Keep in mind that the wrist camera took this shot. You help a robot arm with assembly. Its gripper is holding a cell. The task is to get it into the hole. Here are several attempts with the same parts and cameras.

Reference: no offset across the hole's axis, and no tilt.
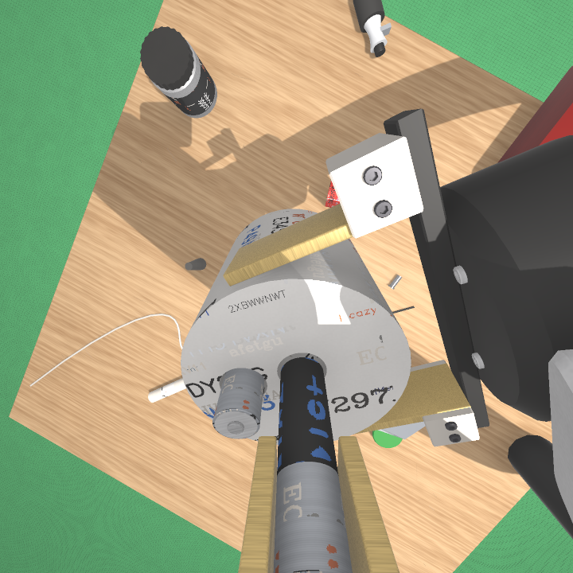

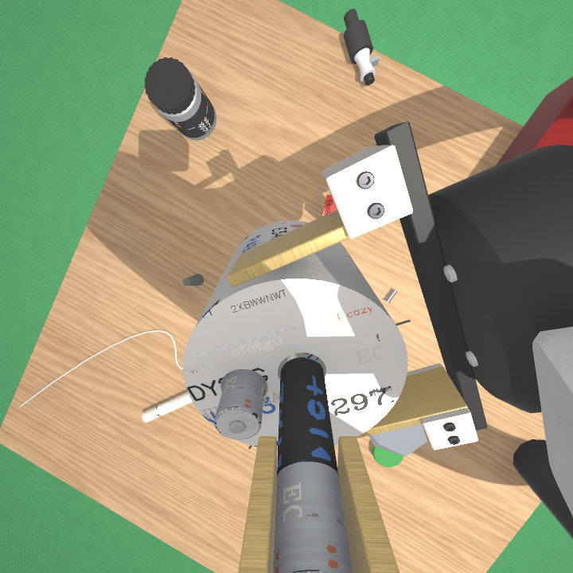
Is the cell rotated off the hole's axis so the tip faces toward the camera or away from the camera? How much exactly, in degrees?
Toward, 4°

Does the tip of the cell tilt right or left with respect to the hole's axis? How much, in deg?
Right, 1°

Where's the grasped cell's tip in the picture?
x=301, y=372

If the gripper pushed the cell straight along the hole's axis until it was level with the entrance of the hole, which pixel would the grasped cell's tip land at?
x=301, y=368

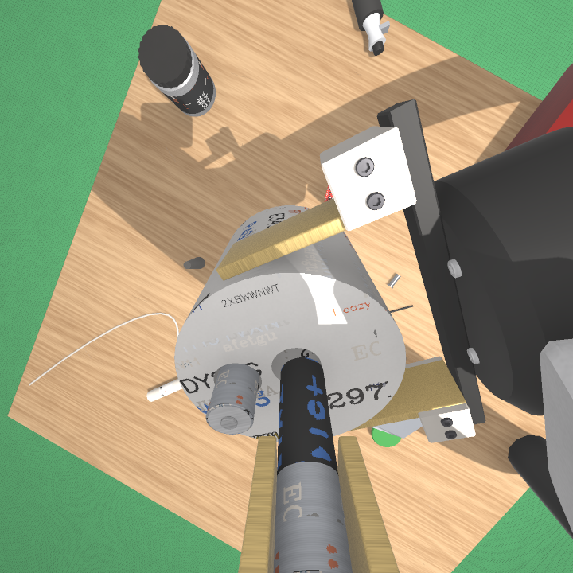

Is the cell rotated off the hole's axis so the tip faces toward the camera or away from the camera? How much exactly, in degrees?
0°

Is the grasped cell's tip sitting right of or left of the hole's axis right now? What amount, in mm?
Right, 1.8 mm

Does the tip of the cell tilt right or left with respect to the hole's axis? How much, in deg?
0°

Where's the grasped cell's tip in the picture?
x=301, y=372

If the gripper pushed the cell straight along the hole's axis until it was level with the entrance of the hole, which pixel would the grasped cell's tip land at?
x=301, y=370

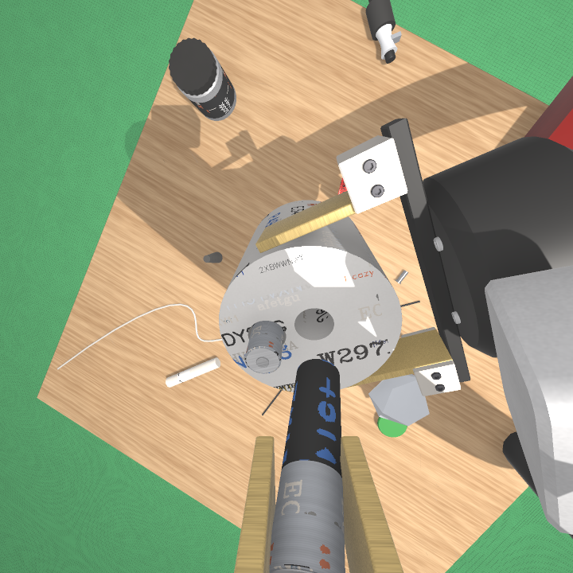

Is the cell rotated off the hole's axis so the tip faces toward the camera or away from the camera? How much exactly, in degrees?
Away, 1°

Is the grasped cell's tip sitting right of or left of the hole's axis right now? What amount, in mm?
Right, 0.1 mm

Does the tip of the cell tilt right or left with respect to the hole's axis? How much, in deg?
Right, 6°

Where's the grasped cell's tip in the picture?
x=318, y=374

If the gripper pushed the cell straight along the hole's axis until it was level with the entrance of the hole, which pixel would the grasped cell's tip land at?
x=314, y=324

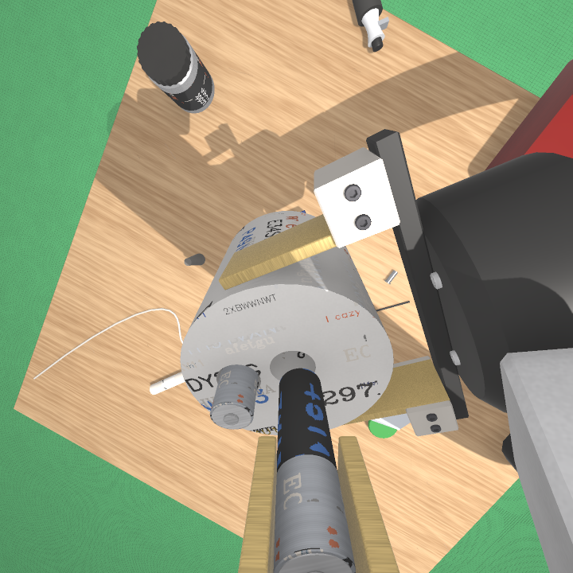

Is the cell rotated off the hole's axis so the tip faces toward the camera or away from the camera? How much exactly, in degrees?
Away, 12°

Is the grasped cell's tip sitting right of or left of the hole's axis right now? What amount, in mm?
Right, 2.4 mm

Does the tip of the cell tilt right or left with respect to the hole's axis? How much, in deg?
Left, 1°

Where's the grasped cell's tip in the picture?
x=299, y=385

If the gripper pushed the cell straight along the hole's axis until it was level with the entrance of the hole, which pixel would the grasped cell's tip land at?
x=299, y=370

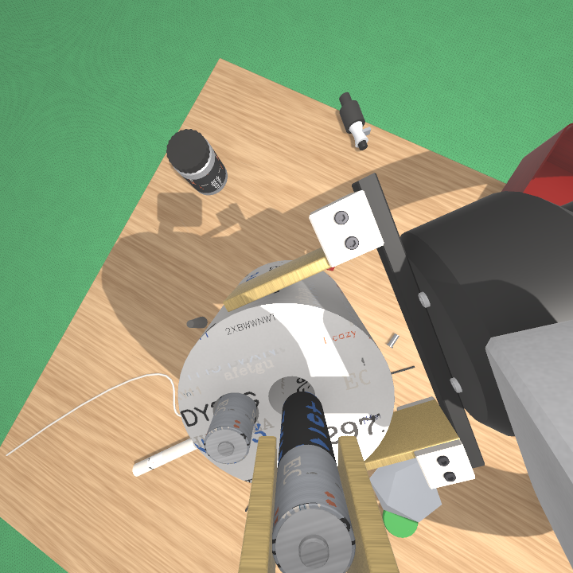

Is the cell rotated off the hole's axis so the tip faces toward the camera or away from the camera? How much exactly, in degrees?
Away, 15°

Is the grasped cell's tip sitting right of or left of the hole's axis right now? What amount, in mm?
Right, 3.6 mm

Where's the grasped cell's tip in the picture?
x=302, y=411

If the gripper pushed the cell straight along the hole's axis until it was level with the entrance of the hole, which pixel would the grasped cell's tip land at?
x=302, y=406

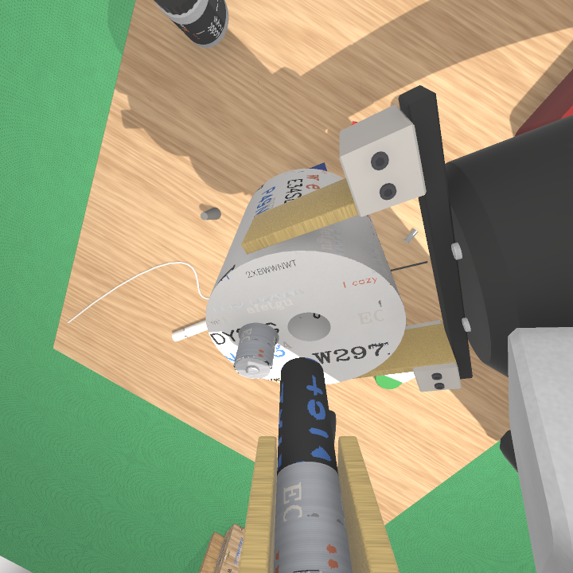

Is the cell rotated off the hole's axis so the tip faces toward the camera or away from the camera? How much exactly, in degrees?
Away, 11°

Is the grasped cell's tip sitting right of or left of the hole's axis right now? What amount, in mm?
Left, 2.3 mm

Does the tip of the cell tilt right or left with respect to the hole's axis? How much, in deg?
Left, 4°

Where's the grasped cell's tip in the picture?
x=301, y=372

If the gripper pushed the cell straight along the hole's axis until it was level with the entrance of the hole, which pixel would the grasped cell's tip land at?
x=303, y=327

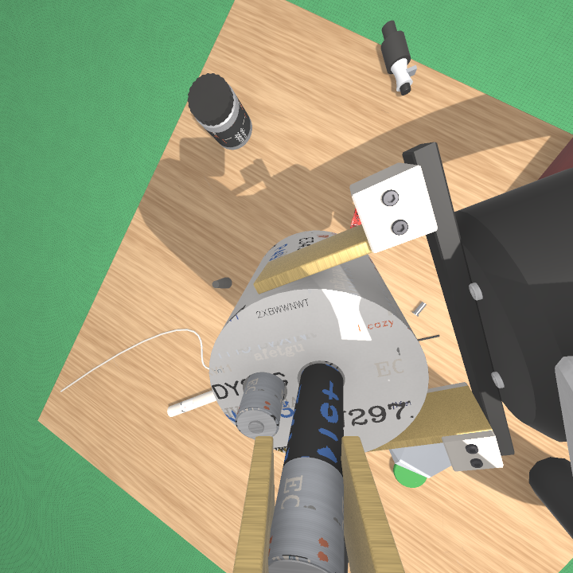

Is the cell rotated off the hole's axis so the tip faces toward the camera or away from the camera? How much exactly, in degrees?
0°

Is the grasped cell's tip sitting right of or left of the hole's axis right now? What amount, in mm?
Right, 0.3 mm

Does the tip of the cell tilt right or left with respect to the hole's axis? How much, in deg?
Right, 5°

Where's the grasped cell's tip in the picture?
x=321, y=379

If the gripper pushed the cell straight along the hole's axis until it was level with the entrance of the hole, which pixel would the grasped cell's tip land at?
x=321, y=373
